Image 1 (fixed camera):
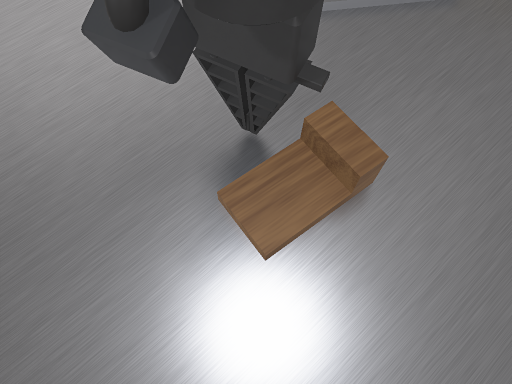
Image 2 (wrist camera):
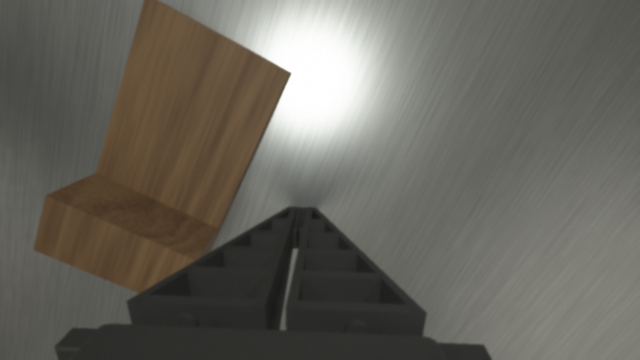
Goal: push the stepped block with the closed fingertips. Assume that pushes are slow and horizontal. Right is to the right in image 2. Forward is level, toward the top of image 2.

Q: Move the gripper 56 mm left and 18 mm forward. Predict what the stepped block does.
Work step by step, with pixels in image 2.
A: The push goes from (302, 216) to (170, 177).
In image 2, it goes mostly left.
The center of mass is at (167, 177). Projected to the push's height, it's at (171, 174).
The push's line passes through the center of mass.
Pushing left, through the center of mass, slides it with almost no turn.
Answer: It slides along with almost no turn.

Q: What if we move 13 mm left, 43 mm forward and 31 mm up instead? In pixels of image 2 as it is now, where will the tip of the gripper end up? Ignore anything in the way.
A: (246, 133)

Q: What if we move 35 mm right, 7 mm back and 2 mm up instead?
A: (381, 233)
